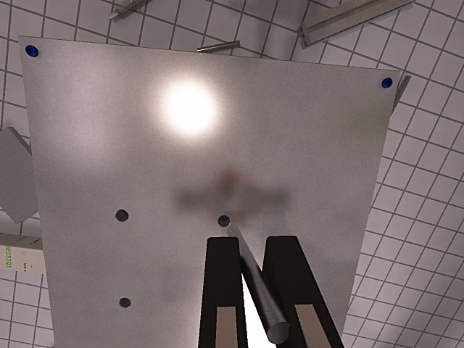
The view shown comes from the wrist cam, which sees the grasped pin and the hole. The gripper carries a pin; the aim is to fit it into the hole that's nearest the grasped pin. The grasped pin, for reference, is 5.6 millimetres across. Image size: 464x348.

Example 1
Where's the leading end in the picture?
(232, 231)

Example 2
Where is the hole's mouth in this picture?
(223, 221)

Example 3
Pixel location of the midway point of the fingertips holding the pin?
(250, 255)

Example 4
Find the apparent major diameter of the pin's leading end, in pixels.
13

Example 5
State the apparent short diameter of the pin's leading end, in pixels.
12

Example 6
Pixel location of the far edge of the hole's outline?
(224, 226)

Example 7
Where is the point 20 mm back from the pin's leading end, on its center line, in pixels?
(246, 260)

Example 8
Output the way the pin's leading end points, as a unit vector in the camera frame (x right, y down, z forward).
[-0.21, -0.19, 0.96]

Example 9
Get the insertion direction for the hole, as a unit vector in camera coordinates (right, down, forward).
[-0.03, -0.19, 0.98]

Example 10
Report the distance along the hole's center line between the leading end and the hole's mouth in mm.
10 mm

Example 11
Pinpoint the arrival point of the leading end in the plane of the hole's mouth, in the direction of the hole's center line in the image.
(231, 221)

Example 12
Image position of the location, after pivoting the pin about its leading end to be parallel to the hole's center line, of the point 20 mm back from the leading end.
(235, 261)

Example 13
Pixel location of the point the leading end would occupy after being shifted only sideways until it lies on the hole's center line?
(224, 231)

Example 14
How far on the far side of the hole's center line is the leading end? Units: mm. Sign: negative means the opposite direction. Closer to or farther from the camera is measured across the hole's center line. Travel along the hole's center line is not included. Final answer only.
0

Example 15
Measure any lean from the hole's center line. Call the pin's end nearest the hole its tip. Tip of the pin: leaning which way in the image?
Left

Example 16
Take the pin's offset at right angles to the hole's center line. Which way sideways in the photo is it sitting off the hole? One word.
right

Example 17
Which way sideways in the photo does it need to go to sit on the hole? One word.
left

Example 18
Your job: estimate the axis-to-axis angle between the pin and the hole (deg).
10.0
